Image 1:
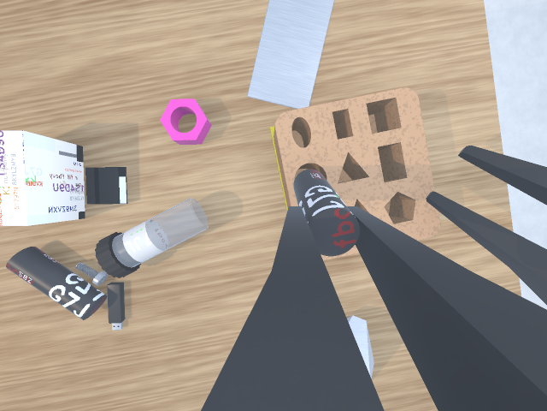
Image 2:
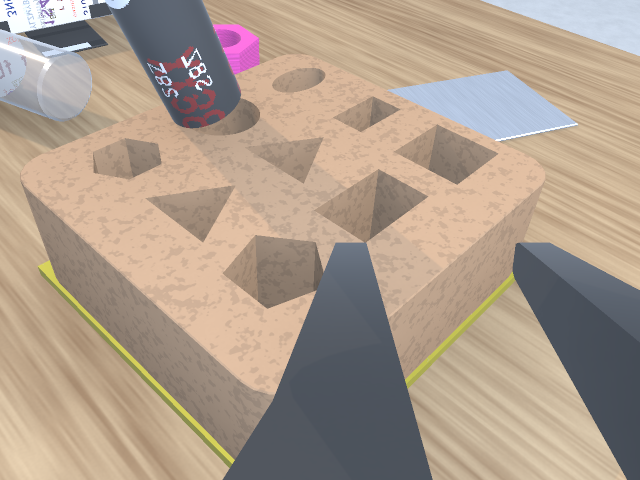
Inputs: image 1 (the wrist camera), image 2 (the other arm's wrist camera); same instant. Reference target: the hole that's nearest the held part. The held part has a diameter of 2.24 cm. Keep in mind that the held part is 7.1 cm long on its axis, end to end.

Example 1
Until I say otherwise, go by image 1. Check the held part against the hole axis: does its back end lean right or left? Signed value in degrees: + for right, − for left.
-1
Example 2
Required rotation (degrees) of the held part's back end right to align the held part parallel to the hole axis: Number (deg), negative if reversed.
1
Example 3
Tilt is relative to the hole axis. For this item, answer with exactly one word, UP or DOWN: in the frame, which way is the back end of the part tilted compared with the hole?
DOWN
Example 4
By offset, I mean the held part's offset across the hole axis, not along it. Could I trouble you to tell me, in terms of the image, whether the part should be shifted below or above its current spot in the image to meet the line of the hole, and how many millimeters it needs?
Above, 4.2 mm
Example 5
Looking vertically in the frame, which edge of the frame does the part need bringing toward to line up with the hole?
The top edge
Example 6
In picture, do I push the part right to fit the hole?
Yes
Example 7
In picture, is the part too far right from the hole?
No
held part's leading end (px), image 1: (309, 185)
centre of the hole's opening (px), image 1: (310, 179)
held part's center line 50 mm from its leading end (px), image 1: (323, 213)
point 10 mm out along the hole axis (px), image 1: (313, 178)
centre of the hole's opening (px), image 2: (221, 114)
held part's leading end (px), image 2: (205, 102)
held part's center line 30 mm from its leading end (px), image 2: (161, 13)
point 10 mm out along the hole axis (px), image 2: (219, 85)
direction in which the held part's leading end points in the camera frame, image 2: [0.24, 0.60, 0.77]
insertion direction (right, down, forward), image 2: [-0.04, 0.74, 0.67]
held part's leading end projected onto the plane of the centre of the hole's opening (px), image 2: (207, 116)
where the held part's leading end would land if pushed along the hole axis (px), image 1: (308, 185)
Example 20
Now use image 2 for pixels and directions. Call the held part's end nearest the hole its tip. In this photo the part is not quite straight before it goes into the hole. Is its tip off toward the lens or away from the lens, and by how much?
Away from the lens, 7°
